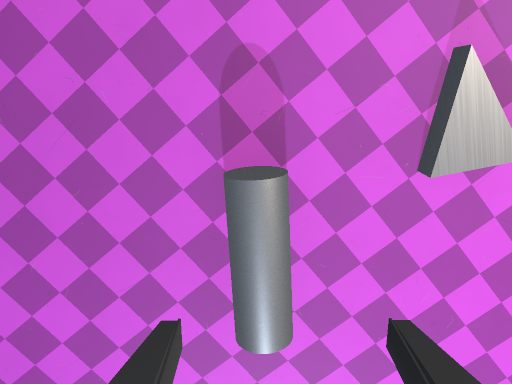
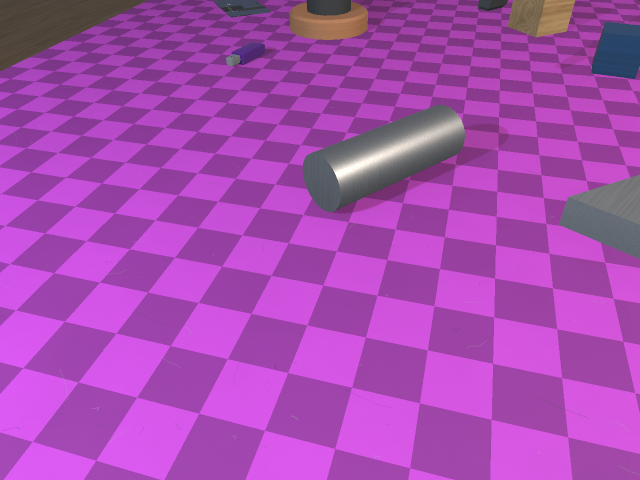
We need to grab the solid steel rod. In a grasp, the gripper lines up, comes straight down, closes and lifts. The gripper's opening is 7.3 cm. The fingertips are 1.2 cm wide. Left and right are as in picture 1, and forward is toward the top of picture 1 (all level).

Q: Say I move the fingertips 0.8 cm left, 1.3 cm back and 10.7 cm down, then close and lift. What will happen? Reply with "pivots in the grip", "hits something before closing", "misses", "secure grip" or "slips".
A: secure grip

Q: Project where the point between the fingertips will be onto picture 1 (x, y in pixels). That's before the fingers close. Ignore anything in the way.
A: [258, 246]

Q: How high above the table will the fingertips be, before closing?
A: 0.5 cm

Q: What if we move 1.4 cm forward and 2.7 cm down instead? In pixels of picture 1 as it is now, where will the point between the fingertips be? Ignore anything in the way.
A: [280, 263]

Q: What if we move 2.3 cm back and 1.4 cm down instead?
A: [280, 360]

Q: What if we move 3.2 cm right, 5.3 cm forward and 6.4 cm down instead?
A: [344, 154]
